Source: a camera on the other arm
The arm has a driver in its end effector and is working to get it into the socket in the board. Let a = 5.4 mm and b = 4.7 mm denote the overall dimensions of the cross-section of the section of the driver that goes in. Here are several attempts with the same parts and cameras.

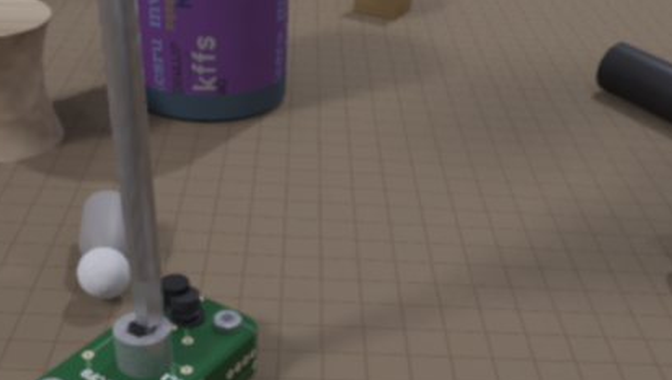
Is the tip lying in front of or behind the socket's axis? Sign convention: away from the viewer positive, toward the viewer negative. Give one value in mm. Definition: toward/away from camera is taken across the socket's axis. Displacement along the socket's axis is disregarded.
+2
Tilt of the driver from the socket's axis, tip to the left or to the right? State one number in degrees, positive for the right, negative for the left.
+0.6

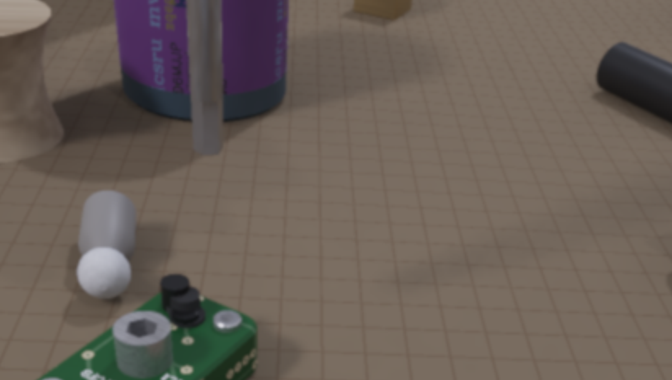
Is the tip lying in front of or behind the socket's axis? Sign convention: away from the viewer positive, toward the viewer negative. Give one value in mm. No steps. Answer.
+18
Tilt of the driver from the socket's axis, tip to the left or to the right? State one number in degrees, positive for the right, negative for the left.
0.0

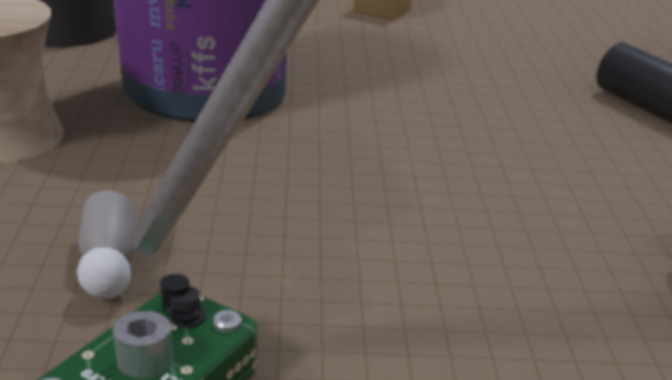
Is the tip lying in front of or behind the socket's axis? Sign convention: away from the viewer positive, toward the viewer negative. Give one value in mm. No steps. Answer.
+2
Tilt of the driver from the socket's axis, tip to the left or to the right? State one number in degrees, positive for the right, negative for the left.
-23.0

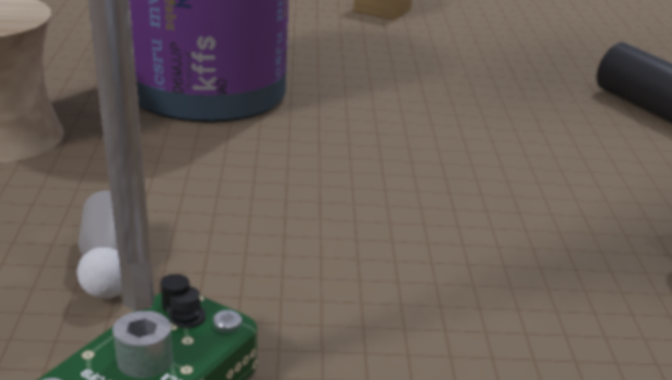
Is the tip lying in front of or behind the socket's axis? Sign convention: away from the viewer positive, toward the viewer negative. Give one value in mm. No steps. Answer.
0
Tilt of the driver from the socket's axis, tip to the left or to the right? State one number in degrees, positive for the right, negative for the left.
0.0

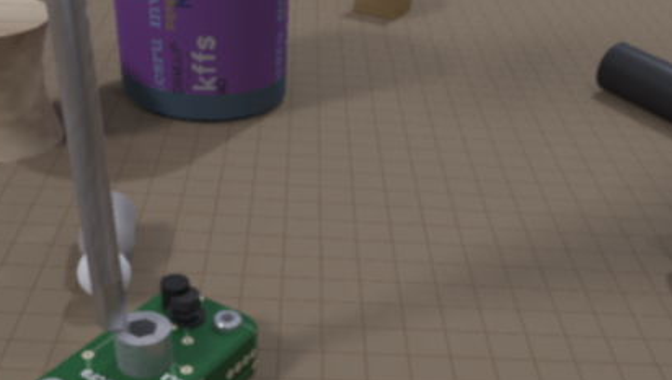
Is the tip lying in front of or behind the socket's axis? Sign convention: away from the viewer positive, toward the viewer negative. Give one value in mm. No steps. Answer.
+1
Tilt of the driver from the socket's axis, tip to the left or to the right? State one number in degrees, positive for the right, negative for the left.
+0.7

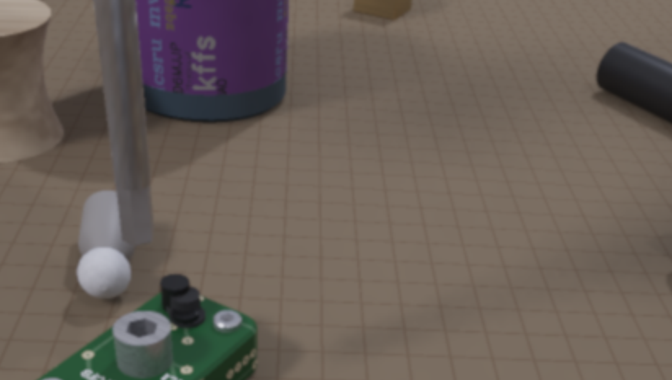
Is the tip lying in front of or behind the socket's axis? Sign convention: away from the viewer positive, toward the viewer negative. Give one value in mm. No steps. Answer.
-3
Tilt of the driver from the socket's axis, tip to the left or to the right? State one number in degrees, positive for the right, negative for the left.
+0.2
